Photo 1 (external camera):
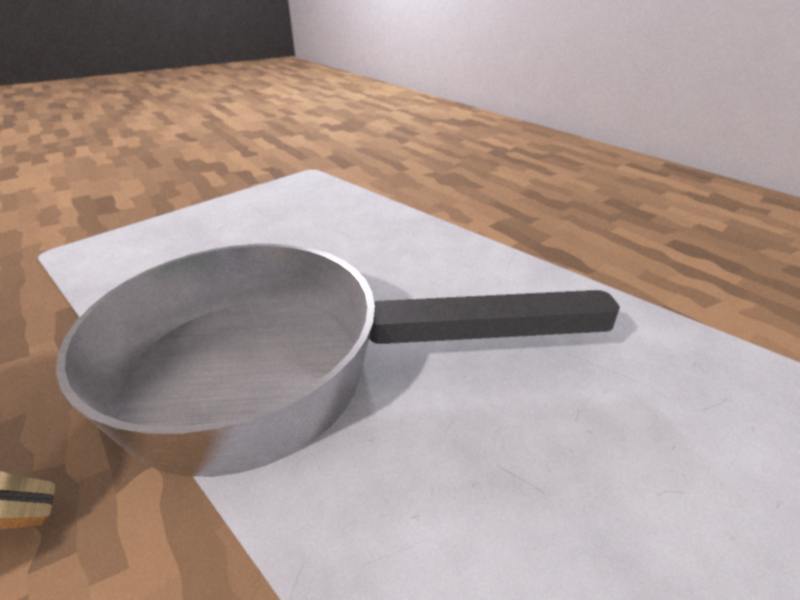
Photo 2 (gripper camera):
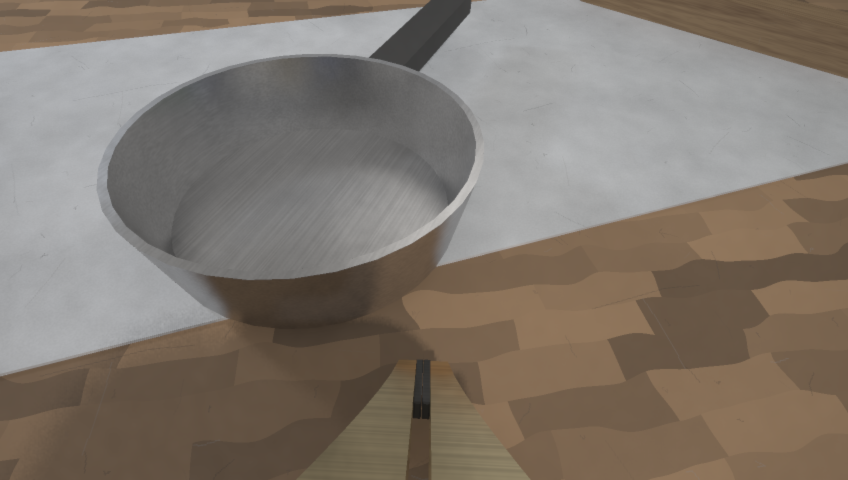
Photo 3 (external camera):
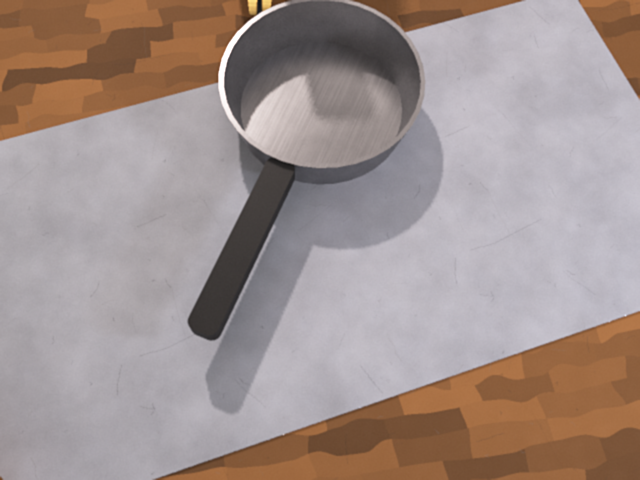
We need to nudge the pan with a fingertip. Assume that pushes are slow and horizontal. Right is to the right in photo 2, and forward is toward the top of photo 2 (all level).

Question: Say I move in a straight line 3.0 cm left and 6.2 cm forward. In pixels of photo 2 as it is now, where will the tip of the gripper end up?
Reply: (356, 238)

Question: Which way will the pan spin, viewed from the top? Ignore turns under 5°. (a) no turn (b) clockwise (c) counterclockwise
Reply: a
